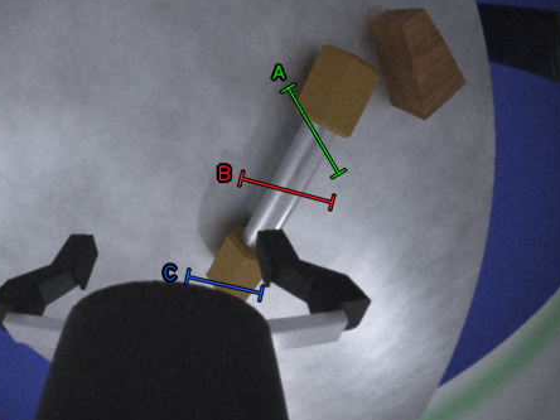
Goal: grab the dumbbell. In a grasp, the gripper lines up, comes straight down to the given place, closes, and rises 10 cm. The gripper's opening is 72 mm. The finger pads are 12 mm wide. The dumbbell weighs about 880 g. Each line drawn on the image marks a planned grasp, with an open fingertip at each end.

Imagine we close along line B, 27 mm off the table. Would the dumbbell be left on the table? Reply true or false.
true
